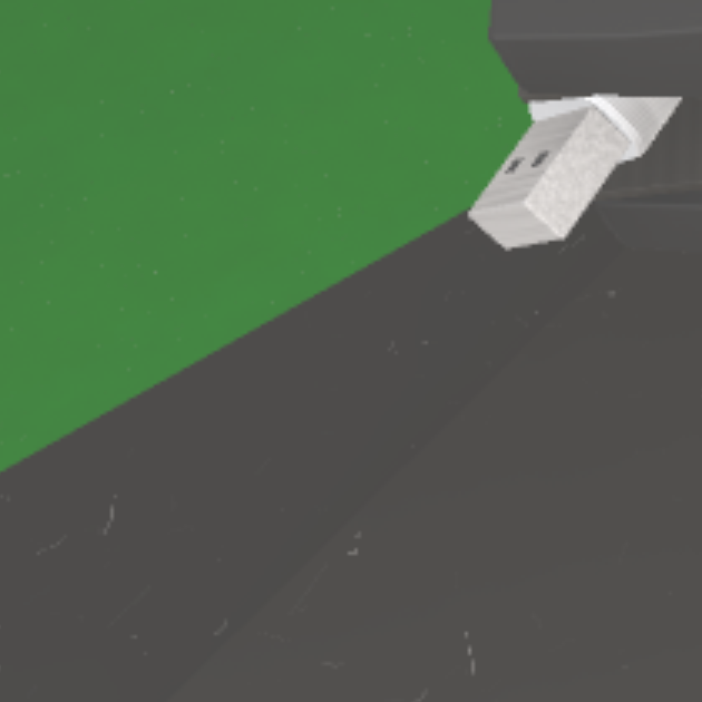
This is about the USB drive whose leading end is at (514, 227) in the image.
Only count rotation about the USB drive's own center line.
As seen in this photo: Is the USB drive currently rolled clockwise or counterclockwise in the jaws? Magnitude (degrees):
31° counterclockwise
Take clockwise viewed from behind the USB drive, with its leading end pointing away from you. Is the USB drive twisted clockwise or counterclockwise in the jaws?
Clockwise
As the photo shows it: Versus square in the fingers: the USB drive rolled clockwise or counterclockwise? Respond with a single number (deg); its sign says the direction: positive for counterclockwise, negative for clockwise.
31
